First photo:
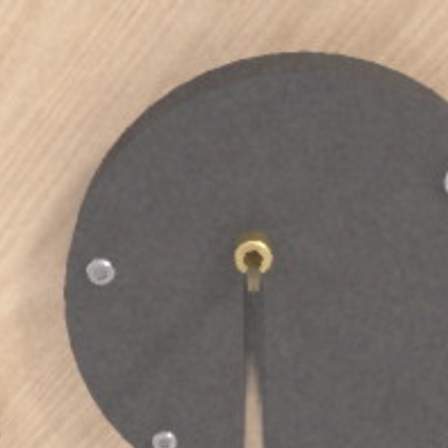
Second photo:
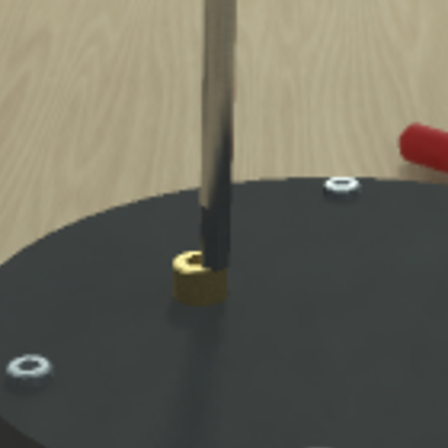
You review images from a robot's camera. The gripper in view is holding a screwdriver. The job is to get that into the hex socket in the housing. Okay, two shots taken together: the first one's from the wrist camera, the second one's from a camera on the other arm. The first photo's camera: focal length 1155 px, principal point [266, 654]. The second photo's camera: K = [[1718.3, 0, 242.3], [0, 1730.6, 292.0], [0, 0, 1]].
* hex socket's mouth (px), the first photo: [253, 259]
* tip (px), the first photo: [253, 274]
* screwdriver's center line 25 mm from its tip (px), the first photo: [254, 340]
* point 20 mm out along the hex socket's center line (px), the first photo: [253, 305]
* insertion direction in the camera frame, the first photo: [-0.02, -0.70, 0.71]
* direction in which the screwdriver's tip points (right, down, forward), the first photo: [-0.01, -0.75, 0.66]
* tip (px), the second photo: [214, 265]
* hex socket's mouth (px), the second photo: [199, 260]
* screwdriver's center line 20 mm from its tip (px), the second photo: [217, 136]
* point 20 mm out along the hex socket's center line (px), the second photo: [196, 130]
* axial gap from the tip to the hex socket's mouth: 0 mm
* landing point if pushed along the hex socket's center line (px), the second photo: [214, 267]
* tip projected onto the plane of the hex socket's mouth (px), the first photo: [253, 274]
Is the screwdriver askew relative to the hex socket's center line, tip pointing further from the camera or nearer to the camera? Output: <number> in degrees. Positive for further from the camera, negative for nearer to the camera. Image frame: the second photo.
3
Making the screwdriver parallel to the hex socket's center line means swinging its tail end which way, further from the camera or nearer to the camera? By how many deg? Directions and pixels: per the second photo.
further, 3 degrees
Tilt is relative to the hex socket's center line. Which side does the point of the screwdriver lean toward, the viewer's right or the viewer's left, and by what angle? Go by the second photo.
The viewer's left, 2°
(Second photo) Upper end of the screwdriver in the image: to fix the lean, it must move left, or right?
left
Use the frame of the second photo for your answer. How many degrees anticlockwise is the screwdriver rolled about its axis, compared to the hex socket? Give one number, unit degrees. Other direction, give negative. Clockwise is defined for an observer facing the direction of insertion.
-14
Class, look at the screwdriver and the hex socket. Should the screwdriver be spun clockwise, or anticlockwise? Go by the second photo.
anticlockwise
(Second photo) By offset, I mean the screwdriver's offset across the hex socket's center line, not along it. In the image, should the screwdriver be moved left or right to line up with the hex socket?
Left
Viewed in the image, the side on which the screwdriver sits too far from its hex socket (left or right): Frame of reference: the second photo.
Right
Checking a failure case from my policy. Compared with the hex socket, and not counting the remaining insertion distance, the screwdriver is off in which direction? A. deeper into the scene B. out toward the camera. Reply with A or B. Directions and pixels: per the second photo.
B
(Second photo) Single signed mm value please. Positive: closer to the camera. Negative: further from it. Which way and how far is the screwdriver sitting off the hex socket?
2
